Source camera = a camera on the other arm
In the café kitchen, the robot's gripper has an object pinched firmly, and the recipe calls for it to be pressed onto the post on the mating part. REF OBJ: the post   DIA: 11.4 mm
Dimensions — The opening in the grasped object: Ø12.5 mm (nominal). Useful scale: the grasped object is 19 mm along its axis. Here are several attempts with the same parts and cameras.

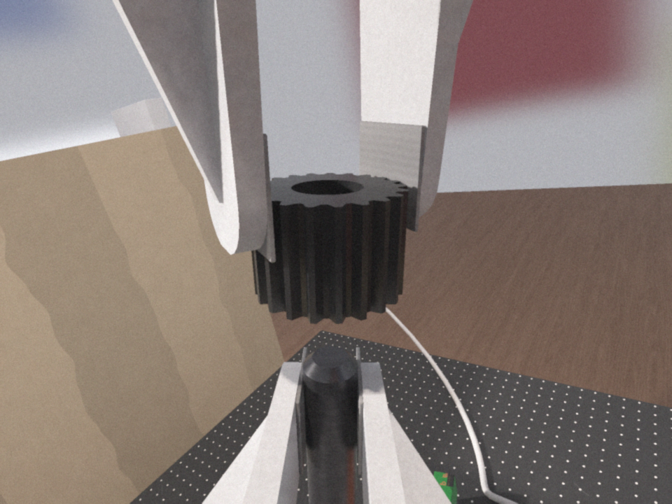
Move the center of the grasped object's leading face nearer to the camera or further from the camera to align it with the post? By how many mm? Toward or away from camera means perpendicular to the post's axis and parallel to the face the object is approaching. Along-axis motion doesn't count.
0.0 mm
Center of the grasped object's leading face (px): (329, 285)

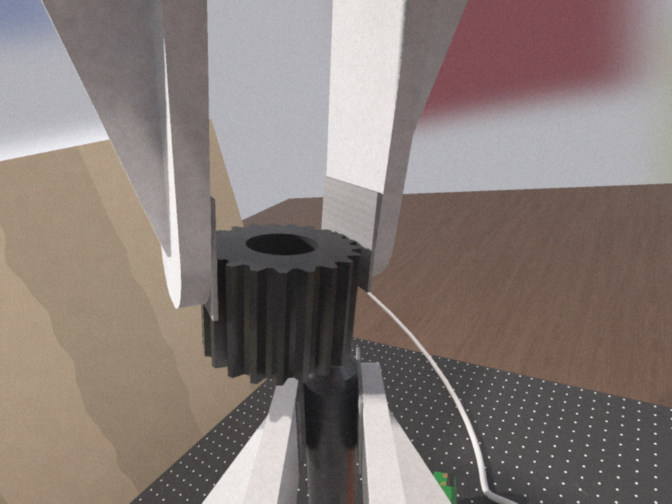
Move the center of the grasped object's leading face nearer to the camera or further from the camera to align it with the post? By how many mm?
Further, 3.0 mm
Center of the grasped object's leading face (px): (279, 339)

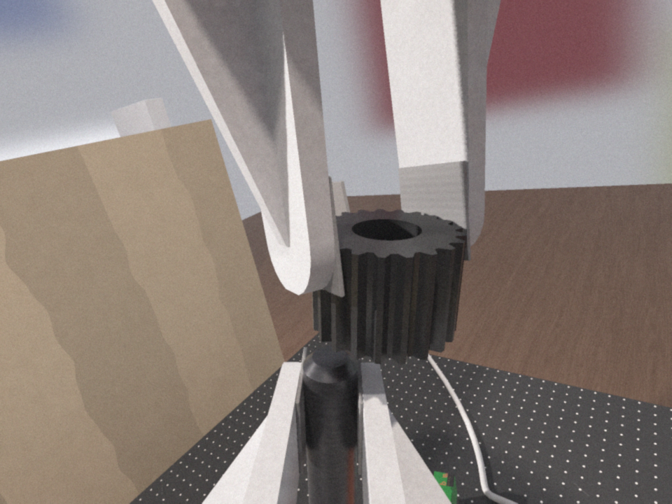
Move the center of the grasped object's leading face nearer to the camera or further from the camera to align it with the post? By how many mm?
Nearer, 0.6 mm
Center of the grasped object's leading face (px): (382, 320)

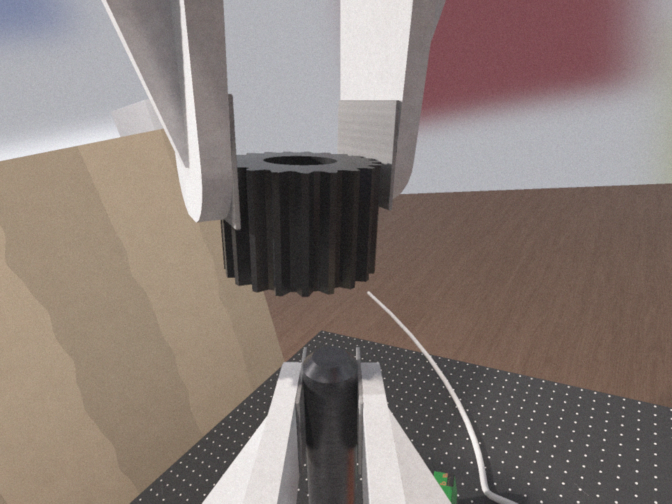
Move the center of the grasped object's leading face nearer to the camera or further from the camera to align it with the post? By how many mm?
Nearer, 0.5 mm
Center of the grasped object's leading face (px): (301, 263)

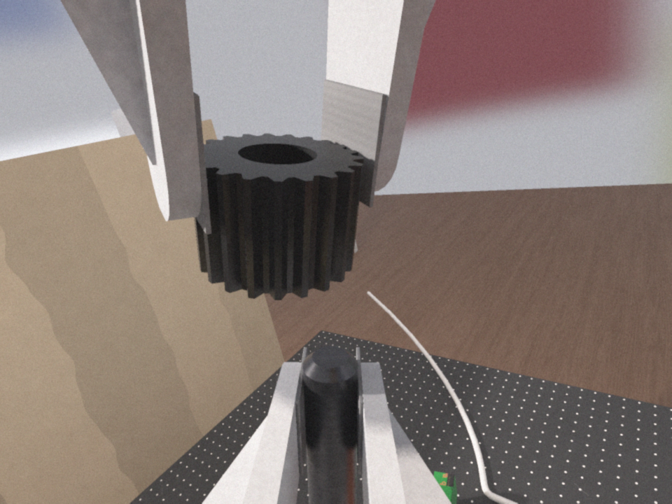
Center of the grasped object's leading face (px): (278, 256)

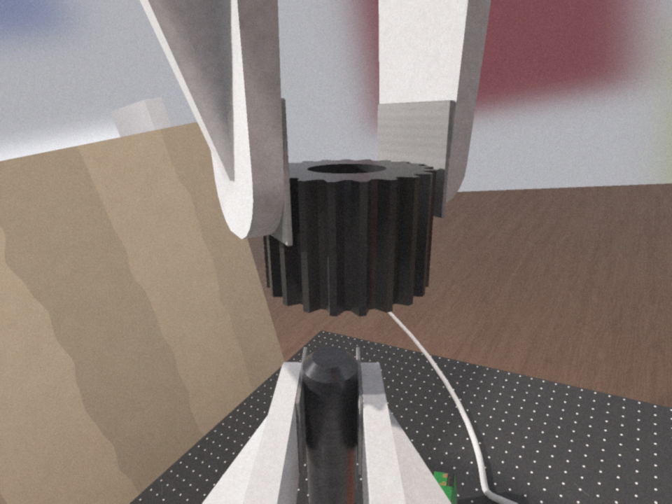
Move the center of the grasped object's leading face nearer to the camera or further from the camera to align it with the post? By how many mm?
Further, 5.3 mm
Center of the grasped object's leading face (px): (347, 278)

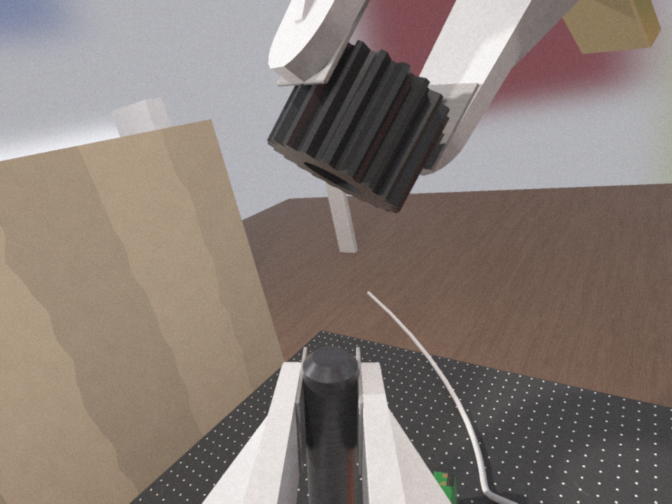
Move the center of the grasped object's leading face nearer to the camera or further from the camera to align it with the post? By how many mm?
Nearer, 6.1 mm
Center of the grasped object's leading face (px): (333, 178)

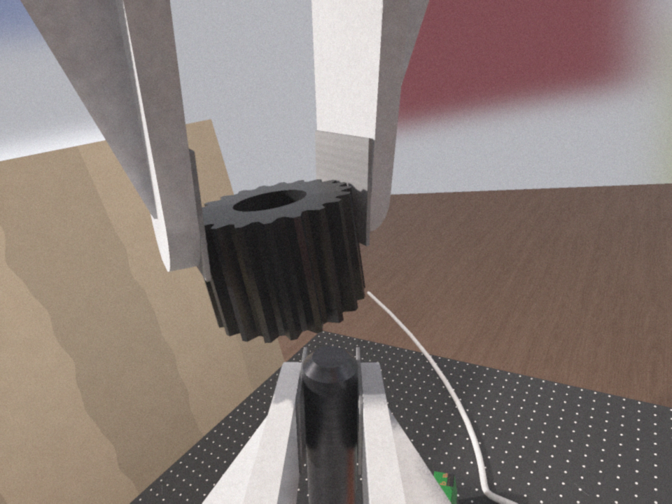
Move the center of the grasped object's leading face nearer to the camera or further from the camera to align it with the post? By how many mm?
Further, 1.8 mm
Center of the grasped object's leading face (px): (291, 298)
